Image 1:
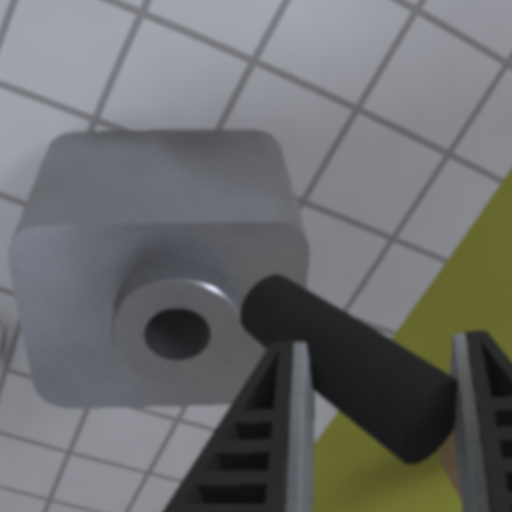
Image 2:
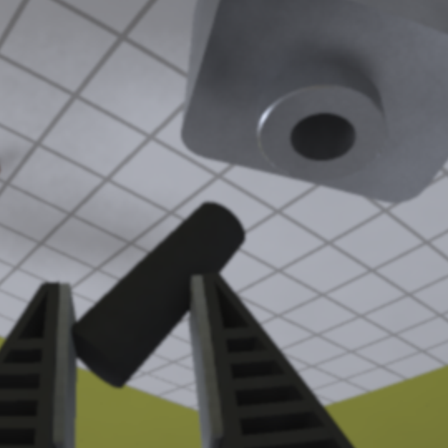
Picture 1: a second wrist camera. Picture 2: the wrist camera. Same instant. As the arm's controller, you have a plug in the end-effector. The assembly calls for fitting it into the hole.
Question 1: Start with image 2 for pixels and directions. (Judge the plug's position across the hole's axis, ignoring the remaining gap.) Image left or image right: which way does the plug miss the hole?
Image left

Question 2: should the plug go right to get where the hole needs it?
yes

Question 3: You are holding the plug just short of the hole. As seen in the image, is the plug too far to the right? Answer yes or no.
No

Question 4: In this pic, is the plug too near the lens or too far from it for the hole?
Too far

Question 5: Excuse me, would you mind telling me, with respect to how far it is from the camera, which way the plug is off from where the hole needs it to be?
Too far from the camera

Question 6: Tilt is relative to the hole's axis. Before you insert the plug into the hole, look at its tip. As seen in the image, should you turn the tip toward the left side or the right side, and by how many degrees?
The left side, 30.9 degrees
